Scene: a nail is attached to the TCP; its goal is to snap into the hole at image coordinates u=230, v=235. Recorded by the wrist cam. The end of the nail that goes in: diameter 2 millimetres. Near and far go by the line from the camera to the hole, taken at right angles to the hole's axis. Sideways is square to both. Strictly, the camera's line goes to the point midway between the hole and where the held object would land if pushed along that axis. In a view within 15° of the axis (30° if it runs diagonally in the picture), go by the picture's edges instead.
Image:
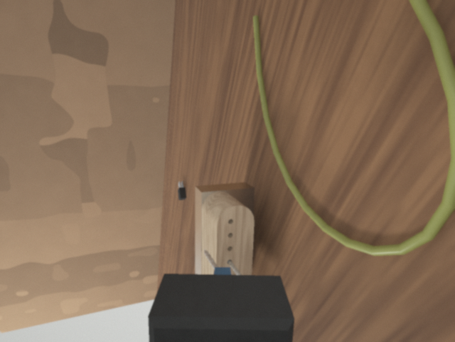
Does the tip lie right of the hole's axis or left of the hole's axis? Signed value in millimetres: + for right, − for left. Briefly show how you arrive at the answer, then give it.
Tip at (204, 249), hole at (230, 235)
Gap along the axis ≈ 9.3 mm
Pushed straight in, it lands at (198, 241)
Its miss has a component of 28.4 px left
Scale that way ≈ 1.99 px/mm
Offset = 28.4 / 1.99 = 14.3 mm
Final answer: -14.3
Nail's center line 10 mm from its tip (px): (210, 260)
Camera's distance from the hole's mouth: 14.9 cm
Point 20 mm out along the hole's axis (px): (246, 253)
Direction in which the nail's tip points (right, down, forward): [-0.37, -0.21, 0.91]
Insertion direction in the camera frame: [-0.37, -0.21, 0.91]
